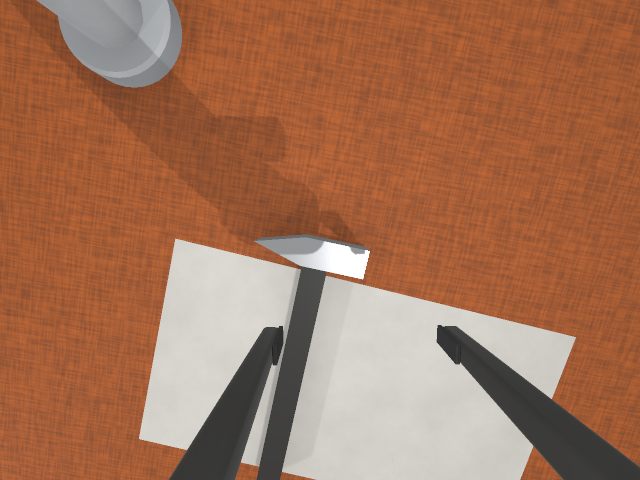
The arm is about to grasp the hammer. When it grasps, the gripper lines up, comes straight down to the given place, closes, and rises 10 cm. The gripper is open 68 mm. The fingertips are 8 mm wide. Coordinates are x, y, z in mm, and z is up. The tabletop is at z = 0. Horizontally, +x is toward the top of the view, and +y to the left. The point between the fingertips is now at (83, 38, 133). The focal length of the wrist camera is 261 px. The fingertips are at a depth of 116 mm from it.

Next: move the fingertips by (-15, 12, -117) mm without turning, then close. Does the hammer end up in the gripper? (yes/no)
yes

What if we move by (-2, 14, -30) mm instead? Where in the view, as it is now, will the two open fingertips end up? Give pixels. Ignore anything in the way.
(267, 311) and (388, 310)

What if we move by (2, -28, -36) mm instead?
(340, 302) and (457, 301)

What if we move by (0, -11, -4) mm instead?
(309, 330) and (457, 329)

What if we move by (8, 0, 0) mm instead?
(283, 317) and (437, 316)

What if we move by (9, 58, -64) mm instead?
(212, 276) and (311, 276)

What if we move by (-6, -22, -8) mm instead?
(331, 338) and (473, 337)

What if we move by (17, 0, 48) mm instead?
(254, 362) and (523, 361)
